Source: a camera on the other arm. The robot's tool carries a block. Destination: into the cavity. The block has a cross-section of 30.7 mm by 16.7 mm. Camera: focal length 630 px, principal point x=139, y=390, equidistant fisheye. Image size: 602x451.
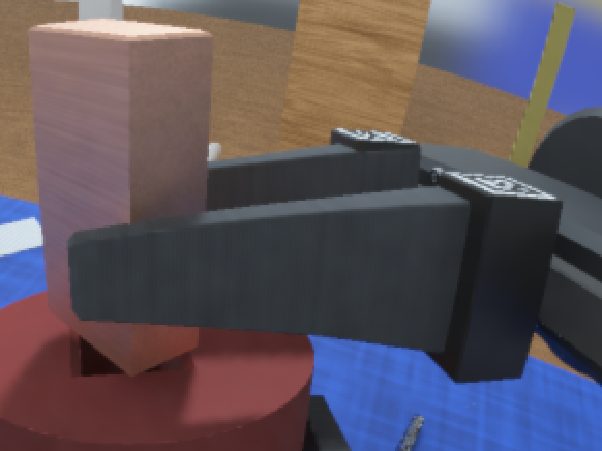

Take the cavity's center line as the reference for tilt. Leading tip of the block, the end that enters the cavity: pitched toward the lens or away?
Away

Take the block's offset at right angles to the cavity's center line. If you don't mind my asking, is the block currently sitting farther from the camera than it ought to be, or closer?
closer

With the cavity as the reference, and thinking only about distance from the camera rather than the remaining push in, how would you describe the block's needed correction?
Further from the camera

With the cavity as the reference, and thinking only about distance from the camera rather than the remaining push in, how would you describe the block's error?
Closer to the camera than the target

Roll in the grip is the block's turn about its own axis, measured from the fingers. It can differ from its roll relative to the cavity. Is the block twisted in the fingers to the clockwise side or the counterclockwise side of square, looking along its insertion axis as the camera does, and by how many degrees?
the counterclockwise side, 31 degrees

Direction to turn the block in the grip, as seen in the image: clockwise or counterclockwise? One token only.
clockwise

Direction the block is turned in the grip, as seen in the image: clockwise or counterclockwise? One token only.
counterclockwise

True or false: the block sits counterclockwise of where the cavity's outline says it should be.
True.

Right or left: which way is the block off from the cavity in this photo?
It's off to the left.
